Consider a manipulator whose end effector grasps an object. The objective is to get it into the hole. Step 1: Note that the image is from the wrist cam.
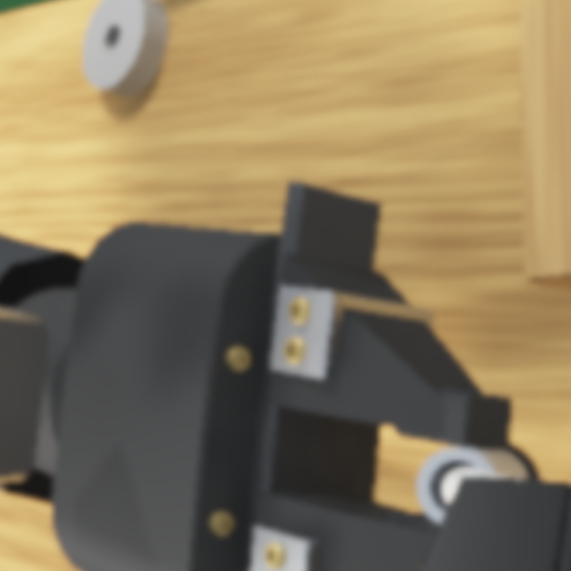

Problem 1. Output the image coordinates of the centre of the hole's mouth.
[457, 488]
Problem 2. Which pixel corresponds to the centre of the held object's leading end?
[466, 489]
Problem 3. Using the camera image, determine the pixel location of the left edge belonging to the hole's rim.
[429, 486]
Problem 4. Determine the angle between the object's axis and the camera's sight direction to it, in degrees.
6
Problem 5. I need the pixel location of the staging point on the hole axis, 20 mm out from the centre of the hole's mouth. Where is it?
[429, 491]
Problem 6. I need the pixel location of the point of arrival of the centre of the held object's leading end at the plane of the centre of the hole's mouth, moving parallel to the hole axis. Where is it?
[468, 489]
